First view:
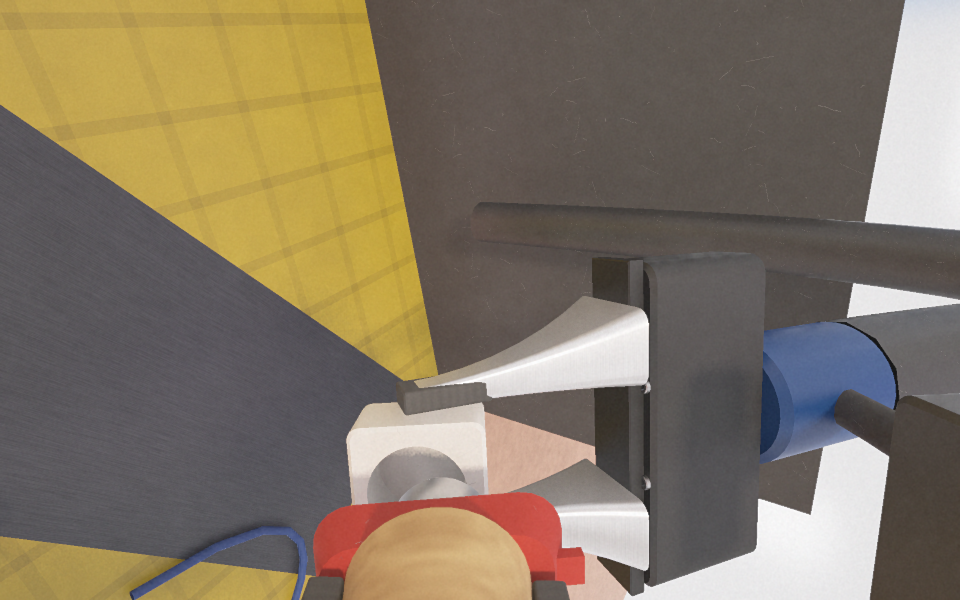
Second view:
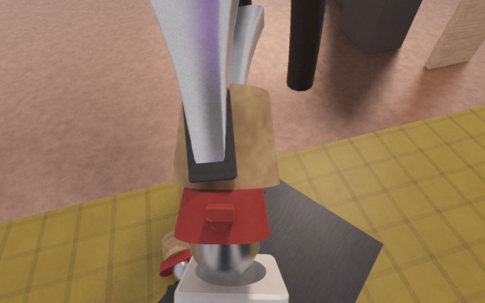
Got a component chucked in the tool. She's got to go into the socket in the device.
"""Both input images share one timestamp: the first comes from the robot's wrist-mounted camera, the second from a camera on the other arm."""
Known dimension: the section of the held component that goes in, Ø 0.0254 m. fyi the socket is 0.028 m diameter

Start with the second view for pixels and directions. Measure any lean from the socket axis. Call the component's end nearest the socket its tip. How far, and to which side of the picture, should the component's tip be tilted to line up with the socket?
2° to the left

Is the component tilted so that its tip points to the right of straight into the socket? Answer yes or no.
yes

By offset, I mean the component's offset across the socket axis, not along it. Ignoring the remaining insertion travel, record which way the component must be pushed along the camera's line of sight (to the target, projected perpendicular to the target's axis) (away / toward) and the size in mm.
Away, 6.8 mm

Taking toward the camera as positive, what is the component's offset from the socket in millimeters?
6.8 mm

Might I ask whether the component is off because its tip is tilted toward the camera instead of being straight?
No

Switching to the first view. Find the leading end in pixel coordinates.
(441, 508)

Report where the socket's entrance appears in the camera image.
(417, 494)

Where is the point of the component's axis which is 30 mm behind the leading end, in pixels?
(438, 590)

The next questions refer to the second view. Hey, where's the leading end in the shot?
(224, 264)

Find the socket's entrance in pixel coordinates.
(231, 269)

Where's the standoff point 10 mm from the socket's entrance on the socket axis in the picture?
(232, 243)

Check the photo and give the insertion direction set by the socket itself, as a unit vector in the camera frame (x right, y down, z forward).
[-0.04, 1.00, -0.04]

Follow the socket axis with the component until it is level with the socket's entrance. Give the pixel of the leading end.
(224, 276)

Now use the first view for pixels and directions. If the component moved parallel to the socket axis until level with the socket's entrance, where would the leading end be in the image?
(442, 500)

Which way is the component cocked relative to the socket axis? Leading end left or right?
left

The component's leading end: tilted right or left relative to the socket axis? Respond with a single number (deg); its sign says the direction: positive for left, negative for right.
2

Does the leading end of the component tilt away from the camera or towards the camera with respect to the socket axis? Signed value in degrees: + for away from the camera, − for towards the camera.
-1
